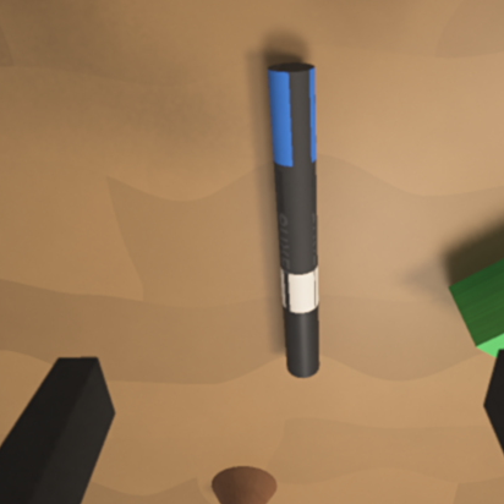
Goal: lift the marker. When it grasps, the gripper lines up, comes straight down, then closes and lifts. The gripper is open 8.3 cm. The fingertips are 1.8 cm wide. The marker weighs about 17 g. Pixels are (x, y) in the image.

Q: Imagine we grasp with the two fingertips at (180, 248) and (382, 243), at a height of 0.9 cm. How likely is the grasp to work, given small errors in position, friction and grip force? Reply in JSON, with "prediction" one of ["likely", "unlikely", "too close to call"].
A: {"prediction": "too close to call"}
